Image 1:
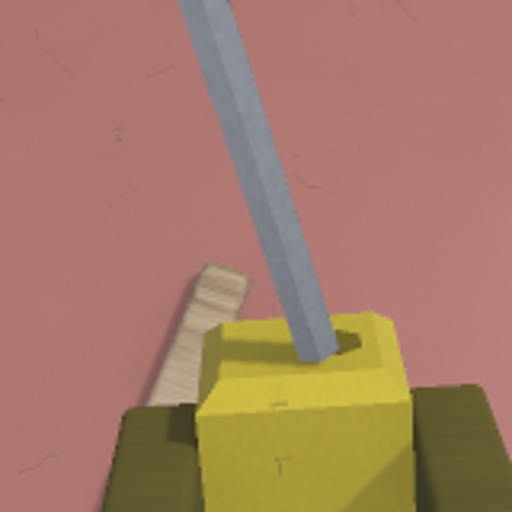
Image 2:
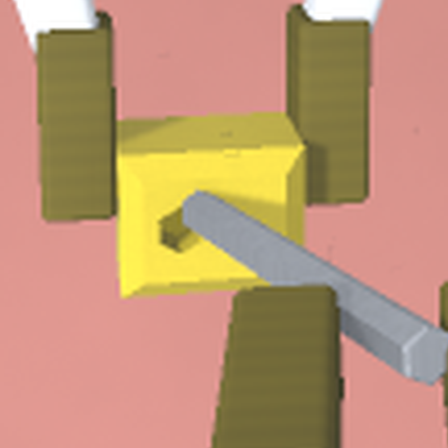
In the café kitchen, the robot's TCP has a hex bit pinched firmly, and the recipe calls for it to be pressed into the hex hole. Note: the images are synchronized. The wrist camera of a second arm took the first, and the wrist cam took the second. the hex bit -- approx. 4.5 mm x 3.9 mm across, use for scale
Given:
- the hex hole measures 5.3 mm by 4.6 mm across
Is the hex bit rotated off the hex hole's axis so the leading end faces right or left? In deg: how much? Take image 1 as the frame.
right, 12°
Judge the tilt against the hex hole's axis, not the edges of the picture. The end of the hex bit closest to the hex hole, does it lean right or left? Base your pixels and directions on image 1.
It leans right.
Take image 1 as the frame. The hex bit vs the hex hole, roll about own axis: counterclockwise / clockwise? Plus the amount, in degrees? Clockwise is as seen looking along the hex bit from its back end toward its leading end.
counterclockwise, 4°
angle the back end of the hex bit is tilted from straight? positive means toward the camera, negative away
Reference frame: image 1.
+8°
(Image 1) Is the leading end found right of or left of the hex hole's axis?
left
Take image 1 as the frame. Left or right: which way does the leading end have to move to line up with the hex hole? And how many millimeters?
right, 2 mm
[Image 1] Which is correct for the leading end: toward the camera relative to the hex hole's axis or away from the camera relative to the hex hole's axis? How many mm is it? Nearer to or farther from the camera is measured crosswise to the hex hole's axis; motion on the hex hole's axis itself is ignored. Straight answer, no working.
toward, 3 mm
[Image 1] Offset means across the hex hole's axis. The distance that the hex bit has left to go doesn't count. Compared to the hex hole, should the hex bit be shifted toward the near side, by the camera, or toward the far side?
Toward the far side, 3 mm.
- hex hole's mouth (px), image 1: (337, 342)
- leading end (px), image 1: (318, 350)
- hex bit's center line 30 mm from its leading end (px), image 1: (228, 74)
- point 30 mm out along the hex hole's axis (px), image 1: (321, 46)
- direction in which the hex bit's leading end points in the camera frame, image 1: [0.27, 0.86, 0.44]
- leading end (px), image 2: (199, 209)
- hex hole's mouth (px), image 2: (180, 230)
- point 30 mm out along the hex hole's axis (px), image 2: (211, 354)
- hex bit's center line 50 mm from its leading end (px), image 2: (404, 340)
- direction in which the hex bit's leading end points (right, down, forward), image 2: [-0.40, -0.05, 0.91]
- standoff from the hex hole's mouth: 1 mm
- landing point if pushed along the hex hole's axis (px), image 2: (198, 207)
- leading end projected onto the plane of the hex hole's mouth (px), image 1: (318, 356)
